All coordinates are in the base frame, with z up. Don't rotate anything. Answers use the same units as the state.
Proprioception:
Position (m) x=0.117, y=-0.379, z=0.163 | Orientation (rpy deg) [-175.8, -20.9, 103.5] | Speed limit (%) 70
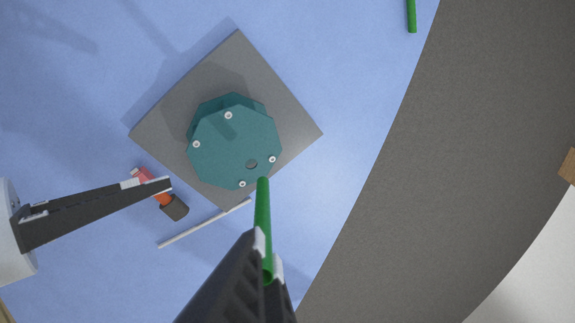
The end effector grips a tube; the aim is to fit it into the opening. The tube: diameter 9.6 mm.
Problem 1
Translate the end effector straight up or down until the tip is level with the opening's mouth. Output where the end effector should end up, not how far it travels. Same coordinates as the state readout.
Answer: x=0.117, y=-0.379, z=0.133
